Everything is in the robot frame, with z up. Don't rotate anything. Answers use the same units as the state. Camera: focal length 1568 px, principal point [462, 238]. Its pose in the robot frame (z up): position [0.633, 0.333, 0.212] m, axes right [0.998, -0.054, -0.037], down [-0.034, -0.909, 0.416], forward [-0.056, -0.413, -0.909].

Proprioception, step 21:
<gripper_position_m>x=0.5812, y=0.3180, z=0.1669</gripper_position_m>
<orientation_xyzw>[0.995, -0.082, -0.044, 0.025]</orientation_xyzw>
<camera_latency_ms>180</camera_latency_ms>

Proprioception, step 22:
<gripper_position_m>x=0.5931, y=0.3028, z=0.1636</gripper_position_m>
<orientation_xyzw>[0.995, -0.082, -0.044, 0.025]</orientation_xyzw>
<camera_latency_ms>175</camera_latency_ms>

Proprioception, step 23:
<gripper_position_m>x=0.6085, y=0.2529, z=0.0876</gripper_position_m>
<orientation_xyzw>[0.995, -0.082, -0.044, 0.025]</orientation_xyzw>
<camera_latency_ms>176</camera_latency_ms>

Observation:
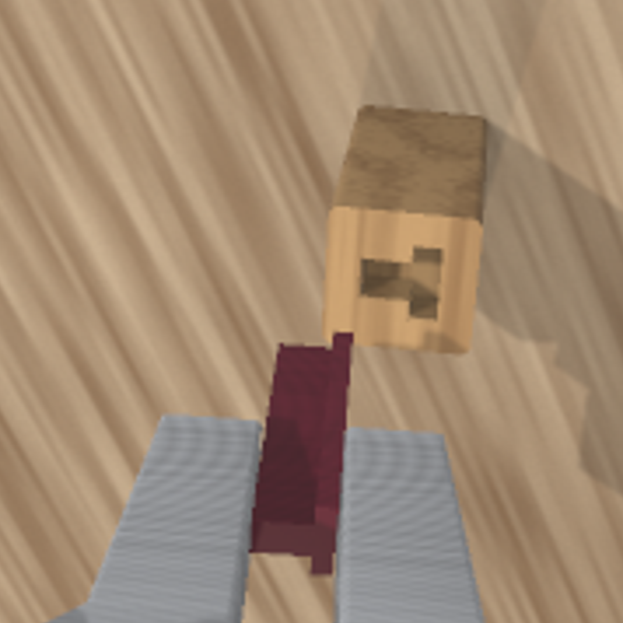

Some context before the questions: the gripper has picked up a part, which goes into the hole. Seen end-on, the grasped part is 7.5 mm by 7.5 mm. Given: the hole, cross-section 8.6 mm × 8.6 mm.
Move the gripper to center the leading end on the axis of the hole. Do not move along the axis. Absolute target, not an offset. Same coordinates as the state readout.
x=0.6168, y=0.2556, z=0.0876

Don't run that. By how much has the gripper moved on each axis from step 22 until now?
x=0.0154, y=-0.0499, z=-0.0760

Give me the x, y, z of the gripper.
x=0.6085, y=0.2529, z=0.0876
